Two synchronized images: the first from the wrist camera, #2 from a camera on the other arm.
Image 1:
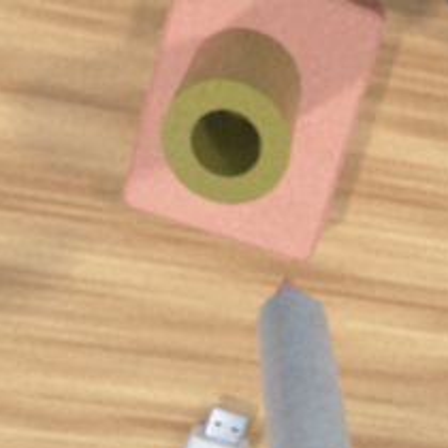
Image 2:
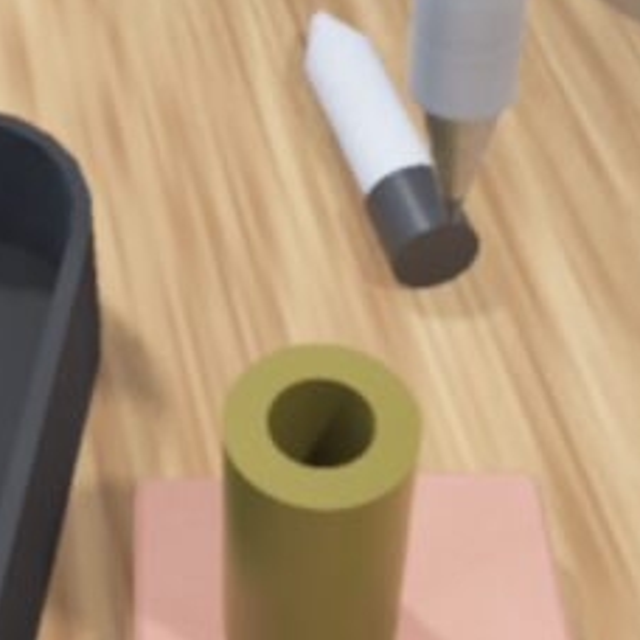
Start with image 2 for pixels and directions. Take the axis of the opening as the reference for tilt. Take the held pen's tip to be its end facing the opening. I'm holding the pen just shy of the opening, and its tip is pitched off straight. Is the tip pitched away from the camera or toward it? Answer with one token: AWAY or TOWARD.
TOWARD
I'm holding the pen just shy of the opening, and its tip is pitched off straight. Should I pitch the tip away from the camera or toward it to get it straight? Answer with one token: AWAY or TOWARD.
AWAY
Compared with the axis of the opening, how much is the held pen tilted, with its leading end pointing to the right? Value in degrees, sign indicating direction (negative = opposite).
2
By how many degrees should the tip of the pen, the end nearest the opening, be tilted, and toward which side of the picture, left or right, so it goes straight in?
2° to the left
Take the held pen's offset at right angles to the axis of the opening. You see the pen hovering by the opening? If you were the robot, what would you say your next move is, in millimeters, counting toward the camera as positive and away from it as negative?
+16.6 mm
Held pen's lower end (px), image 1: x=286, y=279
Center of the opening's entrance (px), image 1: x=226, y=143
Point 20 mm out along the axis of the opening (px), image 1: x=213, y=181
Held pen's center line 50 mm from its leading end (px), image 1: x=306, y=424
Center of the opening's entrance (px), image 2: x=321, y=422
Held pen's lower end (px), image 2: x=450, y=220
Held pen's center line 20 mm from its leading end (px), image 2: x=463, y=61
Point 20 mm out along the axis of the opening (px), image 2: x=329, y=293
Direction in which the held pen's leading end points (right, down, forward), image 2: [0.04, 0.81, 0.59]
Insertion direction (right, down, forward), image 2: [0.03, 0.74, 0.67]
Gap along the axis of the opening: 13.7 mm
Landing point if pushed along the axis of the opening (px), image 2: x=439, y=308
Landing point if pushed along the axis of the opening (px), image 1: x=291, y=249
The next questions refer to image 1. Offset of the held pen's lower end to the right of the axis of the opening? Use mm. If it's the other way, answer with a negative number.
13.6
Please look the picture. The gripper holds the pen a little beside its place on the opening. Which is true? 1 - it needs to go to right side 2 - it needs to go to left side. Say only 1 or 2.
2
